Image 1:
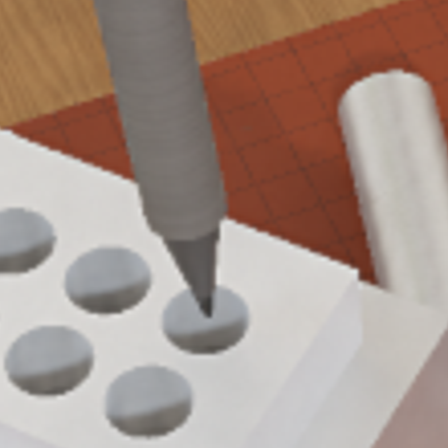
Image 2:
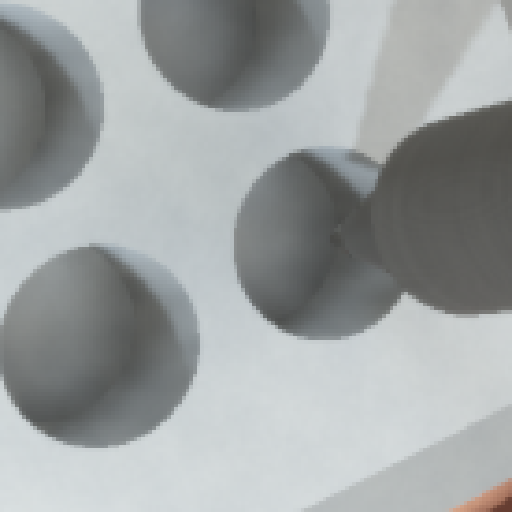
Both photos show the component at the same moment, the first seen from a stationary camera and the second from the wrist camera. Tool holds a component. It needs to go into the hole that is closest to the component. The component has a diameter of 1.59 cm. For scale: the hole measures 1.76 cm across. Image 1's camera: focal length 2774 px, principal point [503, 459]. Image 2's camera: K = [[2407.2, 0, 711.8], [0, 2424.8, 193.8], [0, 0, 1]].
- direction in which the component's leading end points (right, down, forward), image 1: [0.06, 0.63, 0.77]
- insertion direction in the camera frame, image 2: [-0.48, -0.03, 0.87]
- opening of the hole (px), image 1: [205, 319]
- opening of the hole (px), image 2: [326, 243]
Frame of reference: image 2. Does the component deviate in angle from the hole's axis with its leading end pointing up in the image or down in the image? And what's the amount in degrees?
down, 6°
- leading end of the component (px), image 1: [208, 314]
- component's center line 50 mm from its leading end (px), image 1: [168, 132]
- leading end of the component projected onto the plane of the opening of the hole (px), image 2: [337, 239]
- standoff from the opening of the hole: 0 mm
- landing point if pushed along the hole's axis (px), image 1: [208, 315]
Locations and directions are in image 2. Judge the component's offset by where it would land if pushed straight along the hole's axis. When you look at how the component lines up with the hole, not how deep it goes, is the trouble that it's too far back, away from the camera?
Yes
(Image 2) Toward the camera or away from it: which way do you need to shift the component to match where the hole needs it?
Toward
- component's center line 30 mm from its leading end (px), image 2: [467, 215]
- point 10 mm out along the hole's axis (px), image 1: [201, 288]
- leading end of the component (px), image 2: [338, 239]
